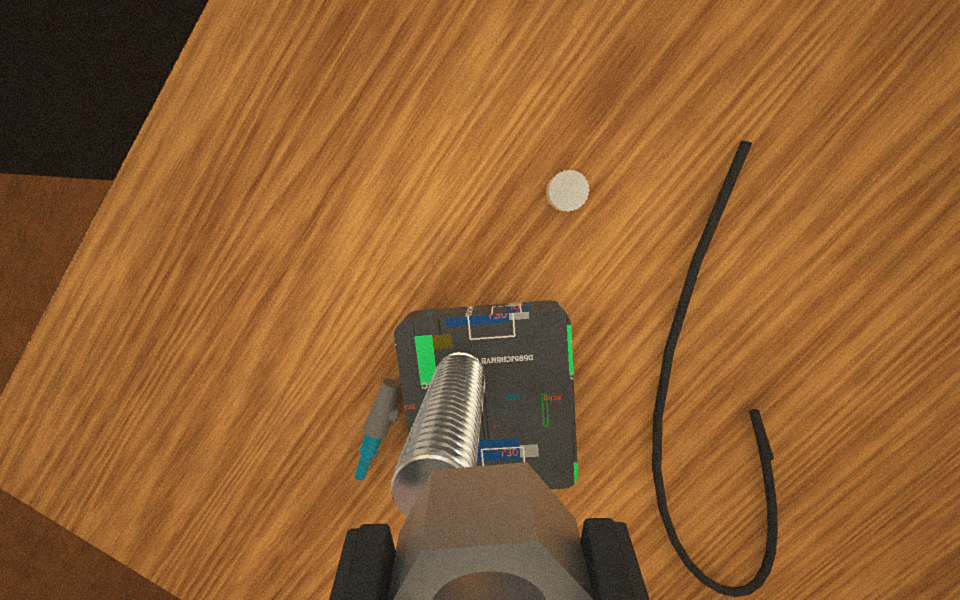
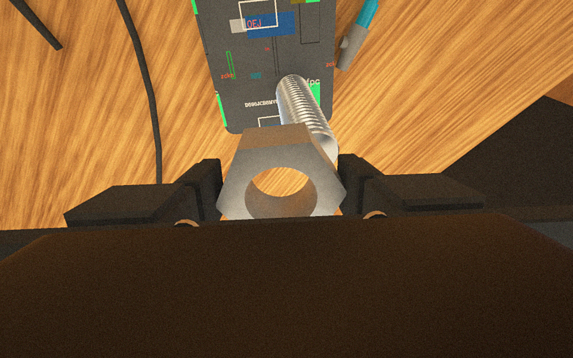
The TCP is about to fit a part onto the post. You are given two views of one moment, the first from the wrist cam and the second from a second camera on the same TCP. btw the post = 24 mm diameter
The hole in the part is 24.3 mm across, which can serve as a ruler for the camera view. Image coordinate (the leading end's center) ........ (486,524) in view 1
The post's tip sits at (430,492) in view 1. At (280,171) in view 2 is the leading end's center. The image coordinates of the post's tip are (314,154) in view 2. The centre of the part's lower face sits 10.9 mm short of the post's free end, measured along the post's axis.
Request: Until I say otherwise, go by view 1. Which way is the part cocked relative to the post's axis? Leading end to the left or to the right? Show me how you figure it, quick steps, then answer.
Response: Leading end at (486,524)
10 mm back along its center line: (487,562)
If it were straight, that would be at (485,557)
The difference has a component of 3.6 px to the right
At about 4.38 px/mm, that's 3.6 / 4.38 = 0.8 mm
Its rear end leans asin(0.8 / 10) = 5° that way, so its leading end points to the left
So: Left

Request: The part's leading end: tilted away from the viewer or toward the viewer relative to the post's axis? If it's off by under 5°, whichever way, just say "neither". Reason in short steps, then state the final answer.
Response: Leading end at (486,524)
10 mm back along its center line: (487,562)
If it were straight, that would be at (485,557)
The difference has a component of 5.5 px away from the viewer
At about 3.66 px/mm, that's 5.5 / 3.66 = 1.5 mm
Its rear end leans asin(1.5 / 10) = 9° that way, so its leading end points toward the viewer
So: Toward

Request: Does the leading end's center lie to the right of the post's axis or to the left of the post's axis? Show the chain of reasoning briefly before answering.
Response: Leading end at (486,524), post at (430,492)
Gap along the axis ≈ 10.9 mm
Pushed straight on, it lands at (488,494)
Its miss has a component of 57.2 px to the right
Scale that way ≈ 3.6 px/mm
Offset = 57.2 / 3.6 = 15.9 mm
So: Right
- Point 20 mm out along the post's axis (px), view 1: (416,551)
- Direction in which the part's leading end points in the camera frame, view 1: [-0.01, -0.37, 0.93]
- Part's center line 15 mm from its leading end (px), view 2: (280,191)
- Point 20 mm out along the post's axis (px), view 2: (324,183)
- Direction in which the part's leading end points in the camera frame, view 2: [-0.05, -0.49, 0.87]
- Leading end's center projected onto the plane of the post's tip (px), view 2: (278,156)
